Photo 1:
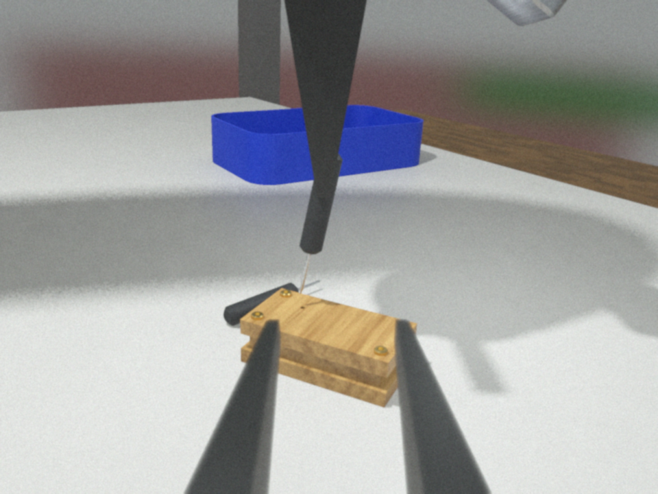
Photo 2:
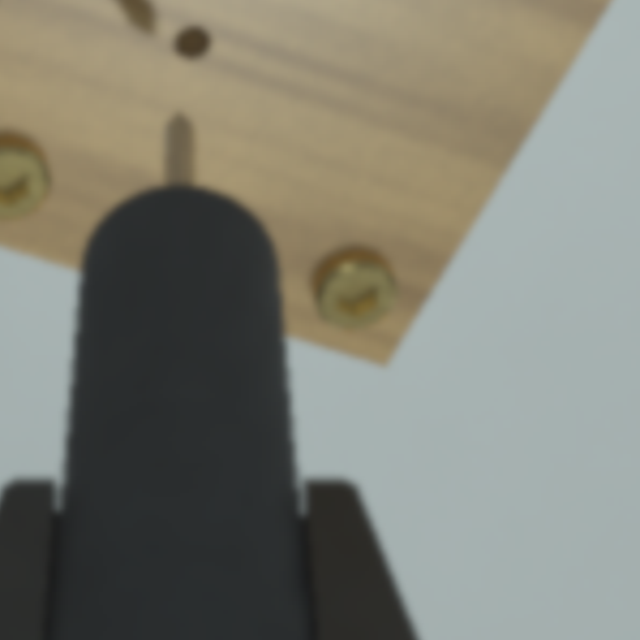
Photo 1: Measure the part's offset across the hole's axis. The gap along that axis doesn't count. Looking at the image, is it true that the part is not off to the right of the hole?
Yes
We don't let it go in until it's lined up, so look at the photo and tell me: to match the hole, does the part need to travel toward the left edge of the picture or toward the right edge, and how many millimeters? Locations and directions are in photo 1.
Toward the right edge, 1 mm
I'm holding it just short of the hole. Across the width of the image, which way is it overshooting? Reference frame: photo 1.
To the left.
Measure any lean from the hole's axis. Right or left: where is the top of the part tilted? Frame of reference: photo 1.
right
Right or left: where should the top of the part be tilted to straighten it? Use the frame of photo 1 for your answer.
left
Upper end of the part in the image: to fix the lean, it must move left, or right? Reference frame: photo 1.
left
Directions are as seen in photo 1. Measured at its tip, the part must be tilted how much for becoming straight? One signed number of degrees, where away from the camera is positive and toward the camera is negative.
+7°
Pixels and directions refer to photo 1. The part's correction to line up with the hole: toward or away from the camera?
Toward
